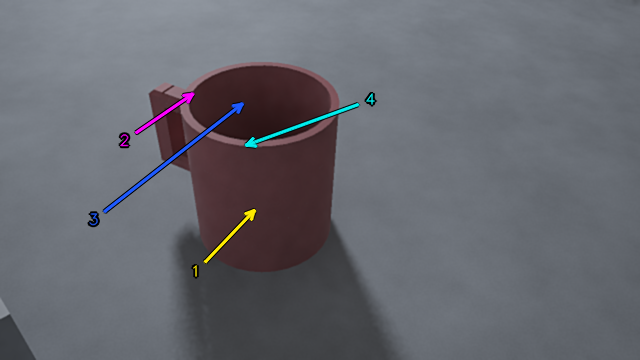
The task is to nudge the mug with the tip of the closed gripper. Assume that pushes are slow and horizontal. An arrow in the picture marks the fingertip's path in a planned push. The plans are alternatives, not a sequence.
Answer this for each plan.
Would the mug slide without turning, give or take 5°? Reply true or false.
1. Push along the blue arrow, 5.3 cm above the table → false
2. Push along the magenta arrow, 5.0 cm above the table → false
